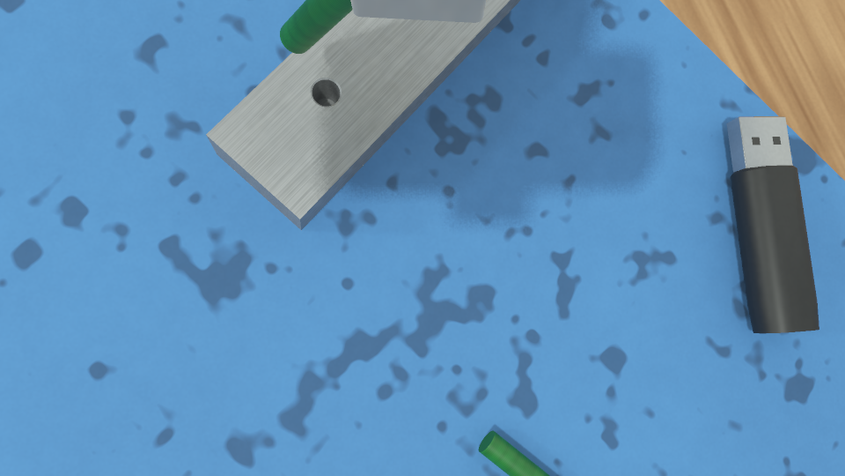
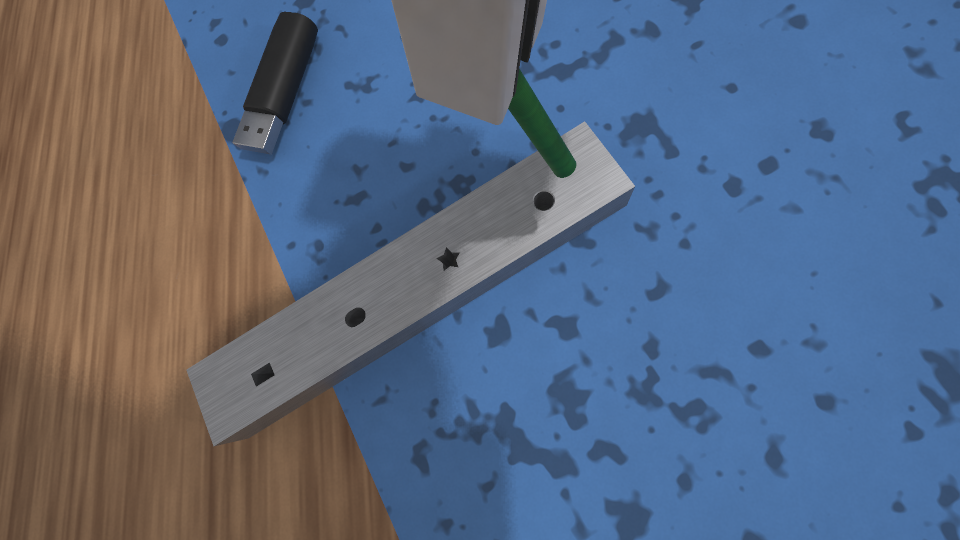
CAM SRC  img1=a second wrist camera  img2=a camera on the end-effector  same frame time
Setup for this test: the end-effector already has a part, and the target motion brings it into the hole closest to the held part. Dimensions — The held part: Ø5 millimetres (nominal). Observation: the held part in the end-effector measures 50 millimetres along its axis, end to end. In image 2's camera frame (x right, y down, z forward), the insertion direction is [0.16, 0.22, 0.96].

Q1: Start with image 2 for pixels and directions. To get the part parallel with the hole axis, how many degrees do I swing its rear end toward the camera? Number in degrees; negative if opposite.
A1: 8

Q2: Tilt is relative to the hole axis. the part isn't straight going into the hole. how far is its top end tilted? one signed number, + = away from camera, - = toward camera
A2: +8°

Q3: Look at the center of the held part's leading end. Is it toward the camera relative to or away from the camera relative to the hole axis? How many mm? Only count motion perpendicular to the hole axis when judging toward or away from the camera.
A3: Toward, 1.3 mm

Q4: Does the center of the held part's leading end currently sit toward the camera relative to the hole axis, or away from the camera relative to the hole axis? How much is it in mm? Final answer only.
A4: Toward, 1.3 mm

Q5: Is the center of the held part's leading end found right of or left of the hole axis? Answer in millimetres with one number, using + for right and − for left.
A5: 4.8

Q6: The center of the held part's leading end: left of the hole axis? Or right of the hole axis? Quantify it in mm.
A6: Right, 4.8 mm

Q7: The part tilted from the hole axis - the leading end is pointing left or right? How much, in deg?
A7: Right, 21°
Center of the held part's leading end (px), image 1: [295, 37]
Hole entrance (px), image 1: [326, 92]
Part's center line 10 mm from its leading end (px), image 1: [322, 11]
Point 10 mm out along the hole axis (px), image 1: [327, 70]
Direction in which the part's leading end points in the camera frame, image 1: [-0.54, 0.09, 0.84]
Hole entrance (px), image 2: [543, 200]
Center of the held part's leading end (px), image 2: [564, 167]
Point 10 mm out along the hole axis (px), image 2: [542, 184]
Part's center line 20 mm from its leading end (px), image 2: [524, 106]
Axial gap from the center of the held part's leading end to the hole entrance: 21.5 mm
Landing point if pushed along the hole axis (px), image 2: [562, 204]
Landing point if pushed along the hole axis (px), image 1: [298, 90]

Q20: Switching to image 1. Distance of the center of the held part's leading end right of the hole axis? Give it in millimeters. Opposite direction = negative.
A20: -5.0
